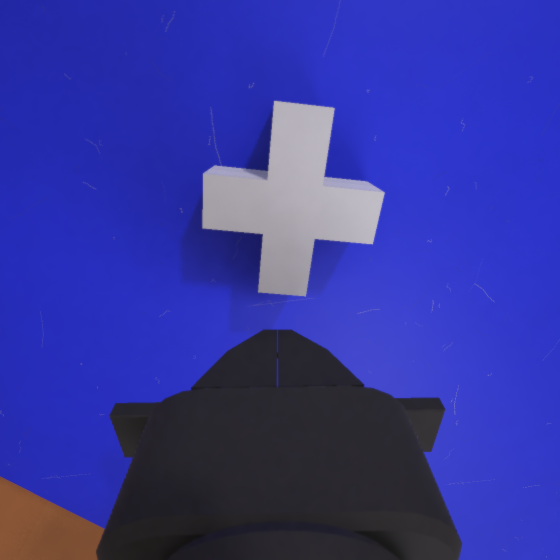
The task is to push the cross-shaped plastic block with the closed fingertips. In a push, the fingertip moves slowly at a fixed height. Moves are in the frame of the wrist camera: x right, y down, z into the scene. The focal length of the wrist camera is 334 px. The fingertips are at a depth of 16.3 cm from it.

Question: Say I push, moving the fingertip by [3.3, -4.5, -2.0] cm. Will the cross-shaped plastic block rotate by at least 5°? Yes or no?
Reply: Yes
